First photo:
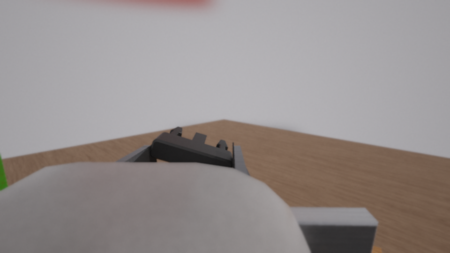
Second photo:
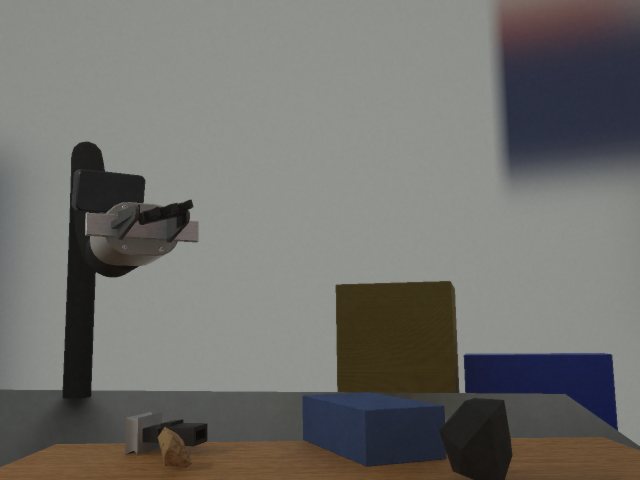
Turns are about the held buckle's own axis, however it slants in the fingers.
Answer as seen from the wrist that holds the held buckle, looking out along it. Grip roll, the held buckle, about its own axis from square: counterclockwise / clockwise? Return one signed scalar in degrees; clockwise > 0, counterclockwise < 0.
17.6
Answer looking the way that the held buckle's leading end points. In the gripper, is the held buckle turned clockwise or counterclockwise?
Clockwise
